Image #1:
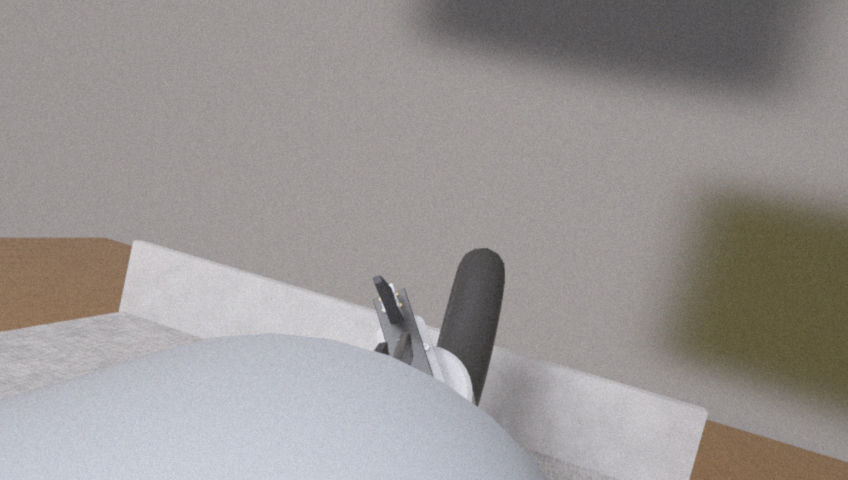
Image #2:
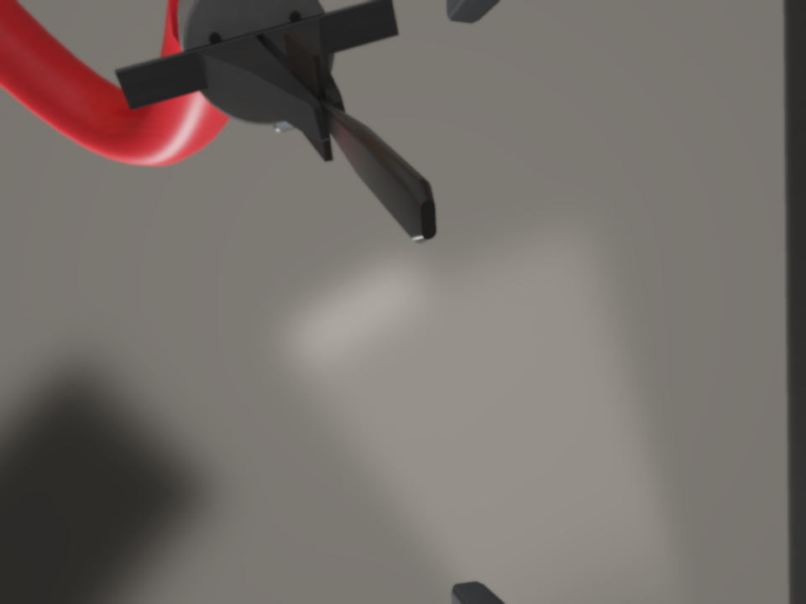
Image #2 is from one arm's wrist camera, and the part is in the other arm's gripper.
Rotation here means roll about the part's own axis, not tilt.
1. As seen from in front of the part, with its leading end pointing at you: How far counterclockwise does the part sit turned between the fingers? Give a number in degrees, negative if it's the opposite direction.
-7
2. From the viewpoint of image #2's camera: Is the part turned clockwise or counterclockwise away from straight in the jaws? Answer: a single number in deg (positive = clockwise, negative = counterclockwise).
7
